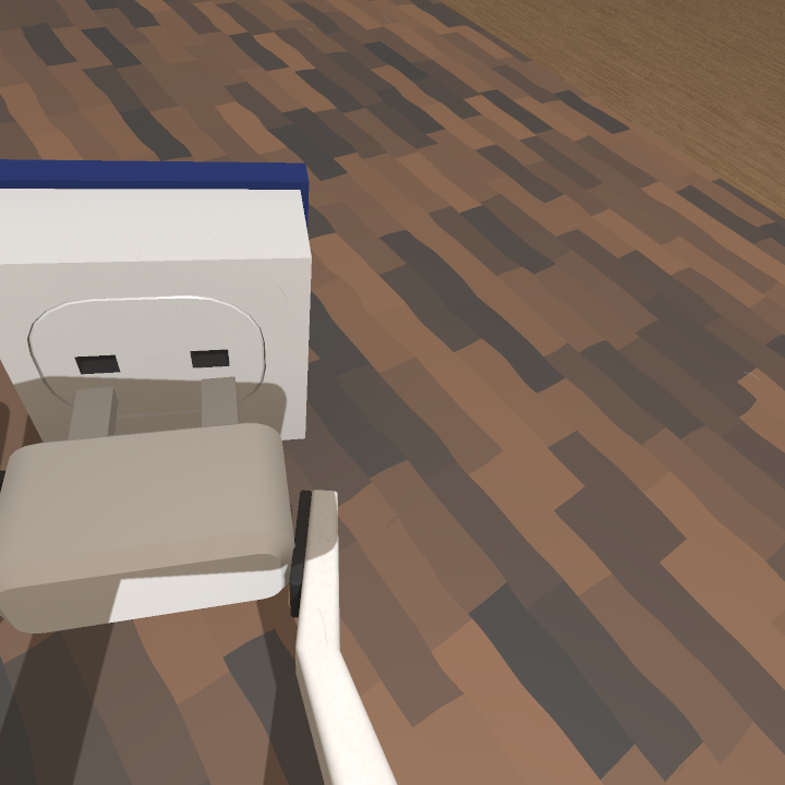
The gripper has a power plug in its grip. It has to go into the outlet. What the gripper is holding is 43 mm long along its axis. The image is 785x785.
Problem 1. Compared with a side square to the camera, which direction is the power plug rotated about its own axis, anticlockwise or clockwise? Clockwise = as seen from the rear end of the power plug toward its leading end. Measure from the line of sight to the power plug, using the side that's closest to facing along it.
Anticlockwise
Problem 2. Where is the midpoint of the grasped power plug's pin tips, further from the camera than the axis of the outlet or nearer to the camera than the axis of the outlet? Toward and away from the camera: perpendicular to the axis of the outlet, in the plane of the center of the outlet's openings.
Nearer
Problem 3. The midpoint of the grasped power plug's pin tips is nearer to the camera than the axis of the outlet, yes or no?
Yes
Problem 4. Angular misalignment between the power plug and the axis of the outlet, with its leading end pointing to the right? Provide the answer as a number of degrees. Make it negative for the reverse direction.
+0.2
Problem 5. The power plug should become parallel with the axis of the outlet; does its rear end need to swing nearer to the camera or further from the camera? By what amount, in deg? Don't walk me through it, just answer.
5.7 deg further
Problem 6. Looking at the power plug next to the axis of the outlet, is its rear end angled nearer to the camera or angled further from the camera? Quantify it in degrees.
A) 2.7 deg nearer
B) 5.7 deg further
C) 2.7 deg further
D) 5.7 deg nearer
D
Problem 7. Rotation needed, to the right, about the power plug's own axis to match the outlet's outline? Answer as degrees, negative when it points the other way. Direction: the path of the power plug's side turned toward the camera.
+1.0
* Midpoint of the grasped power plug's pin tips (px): (159, 388)
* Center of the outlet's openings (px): (155, 361)
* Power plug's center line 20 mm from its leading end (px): (155, 471)
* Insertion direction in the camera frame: [-0.19, -0.77, 0.61]
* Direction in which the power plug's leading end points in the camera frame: [-0.21, -0.71, 0.68]
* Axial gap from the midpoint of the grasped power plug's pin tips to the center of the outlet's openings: 0.0112 m
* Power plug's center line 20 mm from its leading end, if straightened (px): (155, 477)
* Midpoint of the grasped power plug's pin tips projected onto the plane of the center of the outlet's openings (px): (161, 345)
